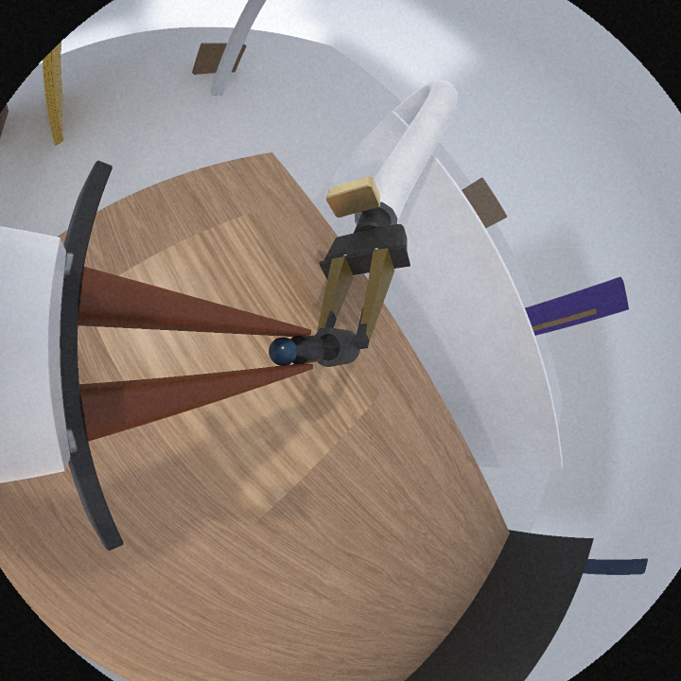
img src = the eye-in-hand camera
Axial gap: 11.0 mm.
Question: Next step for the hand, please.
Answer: Move the held game piece 0.8 mm up in the image and 4.5 mm closer to the camera. Then guide it straight in.
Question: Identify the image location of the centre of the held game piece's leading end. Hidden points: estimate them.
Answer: (313, 348)
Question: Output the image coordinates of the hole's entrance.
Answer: (327, 347)
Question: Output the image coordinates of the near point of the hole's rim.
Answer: (340, 346)
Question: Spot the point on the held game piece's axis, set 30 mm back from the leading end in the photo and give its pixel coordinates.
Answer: (284, 351)
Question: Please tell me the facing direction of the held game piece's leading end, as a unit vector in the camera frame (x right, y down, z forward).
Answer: [0.44, -0.02, 0.90]
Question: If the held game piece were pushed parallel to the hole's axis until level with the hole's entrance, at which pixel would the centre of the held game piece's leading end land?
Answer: (322, 348)
